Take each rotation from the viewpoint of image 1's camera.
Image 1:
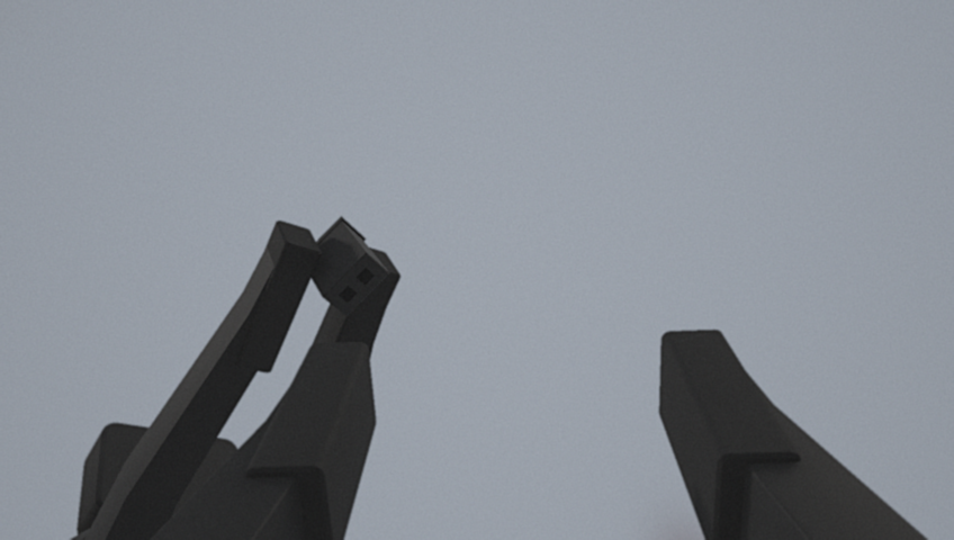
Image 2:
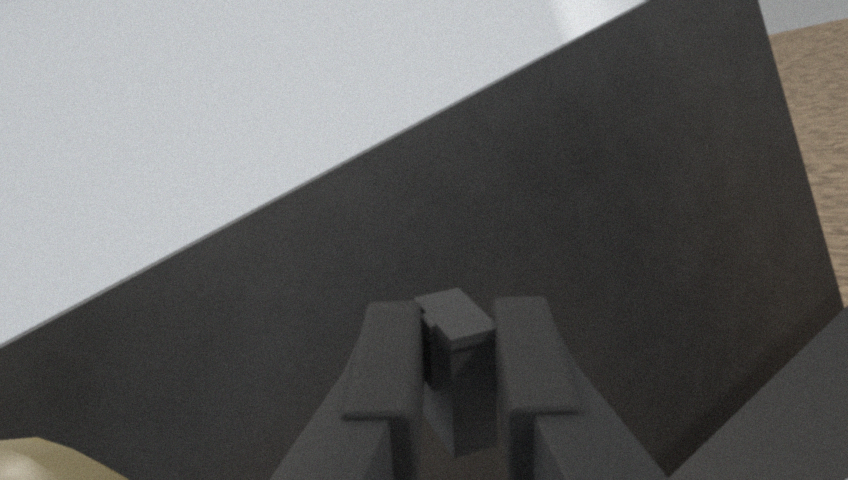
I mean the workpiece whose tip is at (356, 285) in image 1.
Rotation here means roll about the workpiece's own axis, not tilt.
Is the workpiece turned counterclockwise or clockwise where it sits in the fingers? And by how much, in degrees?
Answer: clockwise, 24°
